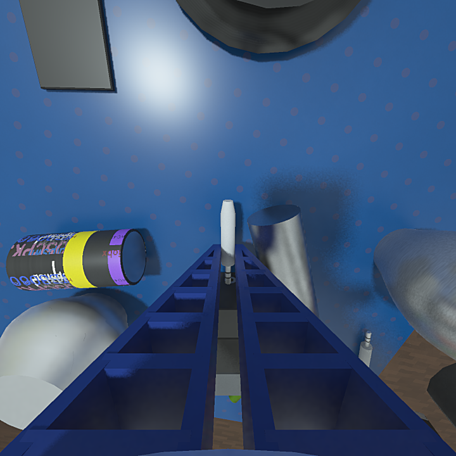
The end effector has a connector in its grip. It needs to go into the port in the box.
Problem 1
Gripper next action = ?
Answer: Shift the connector 2 mm right and 7 mm farther from the camera. Then push it straight in.

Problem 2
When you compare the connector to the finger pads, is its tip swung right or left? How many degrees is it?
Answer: 0°
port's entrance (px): (230, 280)
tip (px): (228, 283)
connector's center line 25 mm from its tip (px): (228, 246)
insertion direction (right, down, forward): [0.00, 0.94, 0.35]
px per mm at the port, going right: 1.5
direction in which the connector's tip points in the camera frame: [0.00, 0.94, 0.35]
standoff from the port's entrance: 3 mm
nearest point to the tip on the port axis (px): (230, 276)
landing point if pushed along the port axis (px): (228, 286)
